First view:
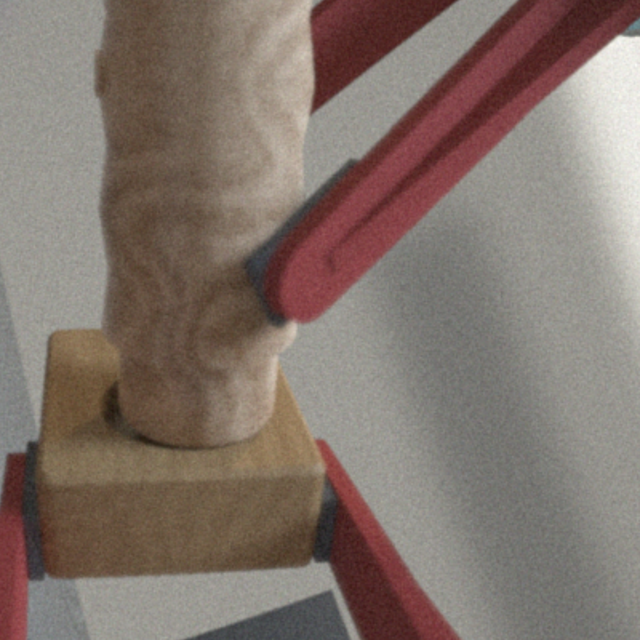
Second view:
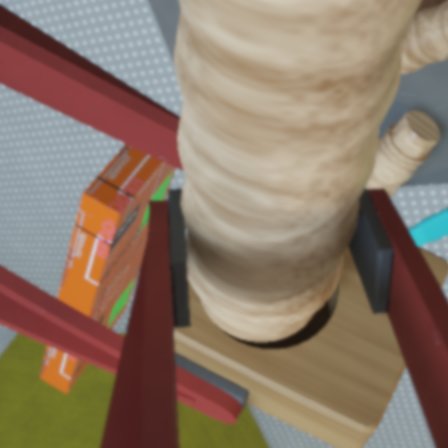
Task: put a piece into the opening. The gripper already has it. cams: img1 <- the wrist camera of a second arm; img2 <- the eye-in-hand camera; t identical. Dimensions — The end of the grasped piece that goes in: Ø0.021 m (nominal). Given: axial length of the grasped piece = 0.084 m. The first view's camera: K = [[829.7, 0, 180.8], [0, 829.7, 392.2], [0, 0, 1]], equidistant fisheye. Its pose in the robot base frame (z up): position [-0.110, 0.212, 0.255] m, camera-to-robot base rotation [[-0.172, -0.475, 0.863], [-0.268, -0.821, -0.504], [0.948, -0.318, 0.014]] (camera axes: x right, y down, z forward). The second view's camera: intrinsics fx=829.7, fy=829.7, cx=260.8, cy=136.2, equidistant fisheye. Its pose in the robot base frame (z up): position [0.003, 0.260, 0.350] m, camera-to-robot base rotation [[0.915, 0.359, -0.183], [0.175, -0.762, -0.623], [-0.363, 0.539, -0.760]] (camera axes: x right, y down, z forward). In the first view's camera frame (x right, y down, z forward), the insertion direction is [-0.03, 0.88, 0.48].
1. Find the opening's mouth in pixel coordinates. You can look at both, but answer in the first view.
[185, 404]
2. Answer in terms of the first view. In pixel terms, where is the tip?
[196, 407]
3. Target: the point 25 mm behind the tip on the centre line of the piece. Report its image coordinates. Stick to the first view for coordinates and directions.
[201, 232]
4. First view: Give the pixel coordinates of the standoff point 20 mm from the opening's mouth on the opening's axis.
[190, 267]
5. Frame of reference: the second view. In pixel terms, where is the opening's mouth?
[270, 285]
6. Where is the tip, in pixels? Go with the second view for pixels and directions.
[259, 286]
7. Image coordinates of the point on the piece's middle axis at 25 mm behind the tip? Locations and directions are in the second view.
[268, 214]
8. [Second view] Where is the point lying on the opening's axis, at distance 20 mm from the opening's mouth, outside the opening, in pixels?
[279, 230]
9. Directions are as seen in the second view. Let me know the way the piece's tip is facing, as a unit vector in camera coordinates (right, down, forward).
[-0.05, 0.58, 0.81]
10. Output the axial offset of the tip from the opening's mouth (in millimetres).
0
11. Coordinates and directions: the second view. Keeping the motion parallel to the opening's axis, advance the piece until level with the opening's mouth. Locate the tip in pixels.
[259, 287]
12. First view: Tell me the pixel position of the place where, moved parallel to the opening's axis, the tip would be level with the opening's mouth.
[196, 409]
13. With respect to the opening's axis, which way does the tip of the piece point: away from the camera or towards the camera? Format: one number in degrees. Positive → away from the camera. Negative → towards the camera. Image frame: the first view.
0
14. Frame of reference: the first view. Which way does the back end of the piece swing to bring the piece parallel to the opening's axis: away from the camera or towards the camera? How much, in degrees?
0 degrees
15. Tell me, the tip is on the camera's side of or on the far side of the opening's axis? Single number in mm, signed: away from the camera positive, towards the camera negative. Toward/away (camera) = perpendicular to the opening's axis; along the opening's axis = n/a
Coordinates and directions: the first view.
-1
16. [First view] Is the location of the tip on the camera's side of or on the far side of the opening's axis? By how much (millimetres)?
1 mm to the camera's side
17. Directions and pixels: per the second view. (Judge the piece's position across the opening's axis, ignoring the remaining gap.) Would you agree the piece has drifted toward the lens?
Yes
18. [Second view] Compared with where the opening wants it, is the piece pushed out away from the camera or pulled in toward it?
Pulled in
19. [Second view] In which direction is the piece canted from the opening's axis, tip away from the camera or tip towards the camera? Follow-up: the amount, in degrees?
1 degree towards
